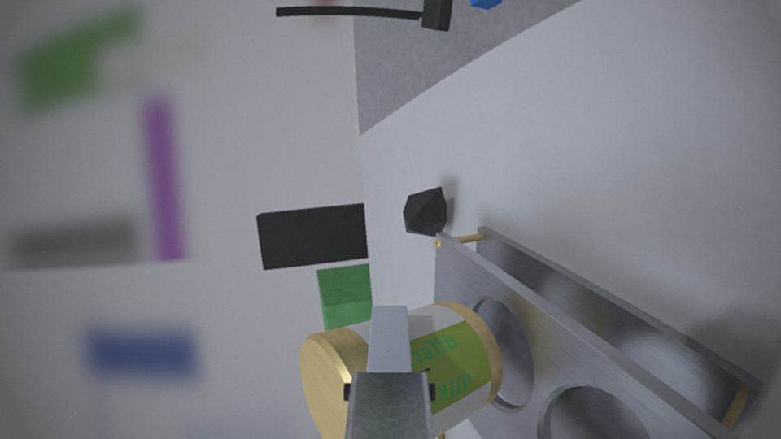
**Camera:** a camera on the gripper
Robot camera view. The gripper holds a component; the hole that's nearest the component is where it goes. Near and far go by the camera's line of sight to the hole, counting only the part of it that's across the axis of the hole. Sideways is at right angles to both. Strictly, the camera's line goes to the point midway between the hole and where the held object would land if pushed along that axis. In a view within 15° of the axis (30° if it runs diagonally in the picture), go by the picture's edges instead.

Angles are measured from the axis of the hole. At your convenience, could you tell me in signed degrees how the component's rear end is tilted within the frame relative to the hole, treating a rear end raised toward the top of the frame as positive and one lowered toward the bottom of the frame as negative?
-7.4°
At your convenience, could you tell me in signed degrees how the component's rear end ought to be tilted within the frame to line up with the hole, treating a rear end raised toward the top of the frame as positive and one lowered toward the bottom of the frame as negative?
+7.4°
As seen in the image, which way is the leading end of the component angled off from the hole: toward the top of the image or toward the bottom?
top
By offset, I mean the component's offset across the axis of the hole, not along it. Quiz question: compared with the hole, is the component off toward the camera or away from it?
Away from it
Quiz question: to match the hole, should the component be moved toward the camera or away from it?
Toward it
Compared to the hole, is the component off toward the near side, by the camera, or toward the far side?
Toward the far side, 3.6 mm.
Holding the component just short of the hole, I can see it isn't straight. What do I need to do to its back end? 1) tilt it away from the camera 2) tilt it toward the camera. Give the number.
1
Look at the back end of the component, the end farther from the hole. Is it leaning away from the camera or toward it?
Toward it
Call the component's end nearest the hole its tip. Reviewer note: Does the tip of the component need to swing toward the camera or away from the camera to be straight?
The tip needs to swing 18.8° toward the camera.
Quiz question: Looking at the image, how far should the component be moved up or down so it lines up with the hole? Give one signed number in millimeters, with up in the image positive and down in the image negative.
-6.0 mm
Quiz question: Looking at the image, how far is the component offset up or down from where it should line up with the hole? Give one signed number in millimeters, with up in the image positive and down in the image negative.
+6.0 mm
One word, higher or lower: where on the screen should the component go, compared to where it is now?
lower
